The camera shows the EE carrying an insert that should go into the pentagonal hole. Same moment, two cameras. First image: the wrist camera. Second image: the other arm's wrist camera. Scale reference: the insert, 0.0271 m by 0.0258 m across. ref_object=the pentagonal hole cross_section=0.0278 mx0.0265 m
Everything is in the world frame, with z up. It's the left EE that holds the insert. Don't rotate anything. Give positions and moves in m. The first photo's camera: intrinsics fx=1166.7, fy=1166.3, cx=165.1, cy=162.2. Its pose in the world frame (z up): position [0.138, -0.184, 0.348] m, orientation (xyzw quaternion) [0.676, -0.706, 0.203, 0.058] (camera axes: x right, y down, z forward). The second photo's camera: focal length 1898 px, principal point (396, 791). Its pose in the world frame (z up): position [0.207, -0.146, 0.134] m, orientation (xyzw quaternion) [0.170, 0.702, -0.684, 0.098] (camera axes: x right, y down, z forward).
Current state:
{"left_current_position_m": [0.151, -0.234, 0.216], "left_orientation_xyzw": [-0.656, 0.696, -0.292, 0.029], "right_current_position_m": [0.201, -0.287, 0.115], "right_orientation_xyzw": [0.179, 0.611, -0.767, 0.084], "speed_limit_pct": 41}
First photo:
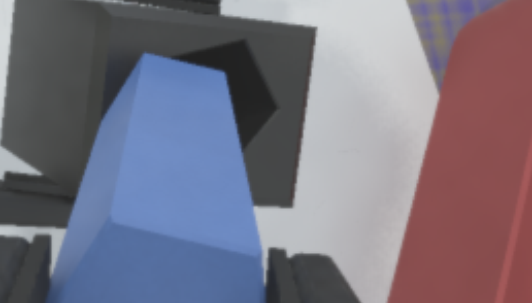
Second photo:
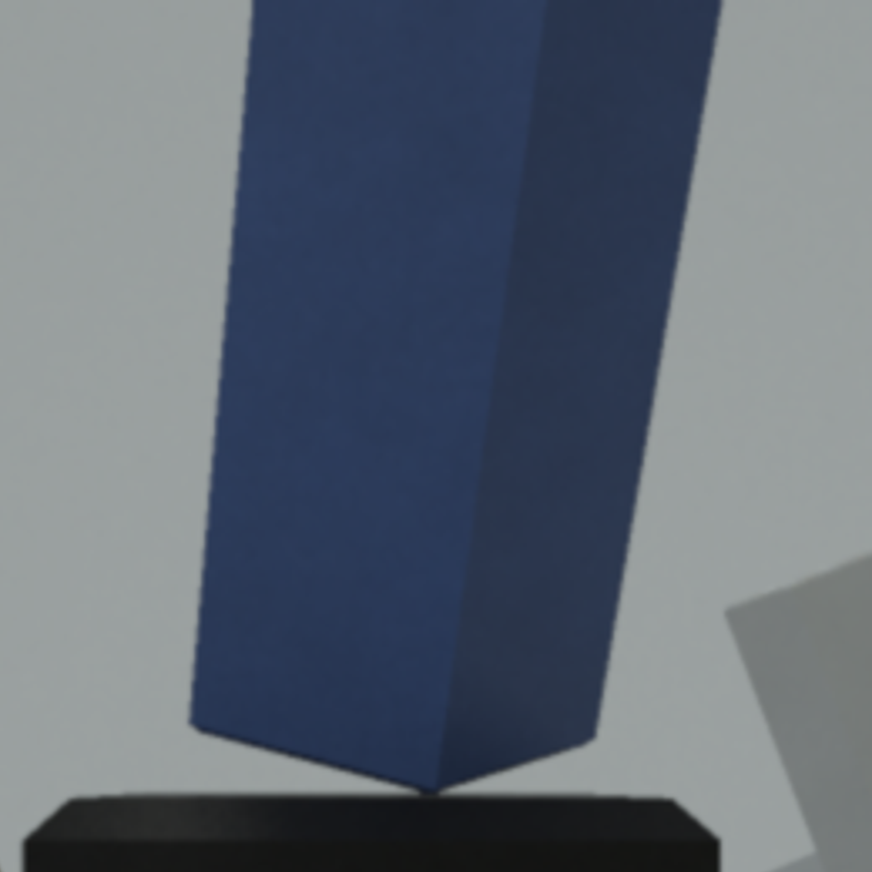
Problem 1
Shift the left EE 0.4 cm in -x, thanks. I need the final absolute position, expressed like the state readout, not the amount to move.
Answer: [0.147, -0.234, 0.216]
